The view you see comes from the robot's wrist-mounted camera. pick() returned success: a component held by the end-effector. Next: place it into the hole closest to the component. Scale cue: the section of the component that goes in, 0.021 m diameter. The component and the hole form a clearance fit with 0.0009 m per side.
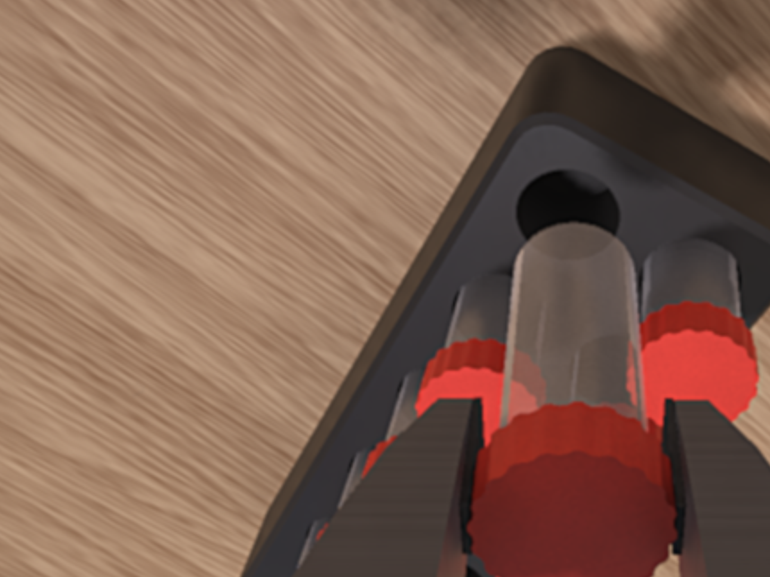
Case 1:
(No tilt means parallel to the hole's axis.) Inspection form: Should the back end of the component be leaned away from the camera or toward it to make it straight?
The back end should be leaned 4° away from the camera.

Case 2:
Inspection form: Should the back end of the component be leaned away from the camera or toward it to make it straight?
The back end should be leaned 4° away from the camera.

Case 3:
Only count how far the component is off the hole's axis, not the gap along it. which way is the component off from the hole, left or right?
right

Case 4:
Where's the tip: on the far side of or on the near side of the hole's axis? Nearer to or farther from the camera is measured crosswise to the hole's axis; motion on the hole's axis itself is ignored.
Near side

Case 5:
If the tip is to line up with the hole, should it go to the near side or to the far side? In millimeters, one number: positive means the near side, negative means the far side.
-15

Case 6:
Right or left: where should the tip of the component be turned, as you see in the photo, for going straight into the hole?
right

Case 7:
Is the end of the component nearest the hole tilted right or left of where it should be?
left

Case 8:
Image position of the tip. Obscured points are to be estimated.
(574, 274)

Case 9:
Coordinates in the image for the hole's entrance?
(567, 215)

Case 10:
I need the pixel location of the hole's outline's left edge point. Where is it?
(515, 208)

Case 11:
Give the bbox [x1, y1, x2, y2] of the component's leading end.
[520, 226, 628, 319]

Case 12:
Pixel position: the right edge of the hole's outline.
(619, 223)

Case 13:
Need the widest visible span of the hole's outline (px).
105

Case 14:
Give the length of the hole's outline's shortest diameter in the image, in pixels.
90

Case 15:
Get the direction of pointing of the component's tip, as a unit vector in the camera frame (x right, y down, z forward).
[-0.01, -0.56, 0.83]

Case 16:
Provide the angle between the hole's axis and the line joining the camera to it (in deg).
31

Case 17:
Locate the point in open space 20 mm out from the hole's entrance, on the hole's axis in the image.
(560, 267)

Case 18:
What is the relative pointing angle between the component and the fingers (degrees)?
0

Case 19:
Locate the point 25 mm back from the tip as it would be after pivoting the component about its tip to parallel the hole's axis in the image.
(562, 363)
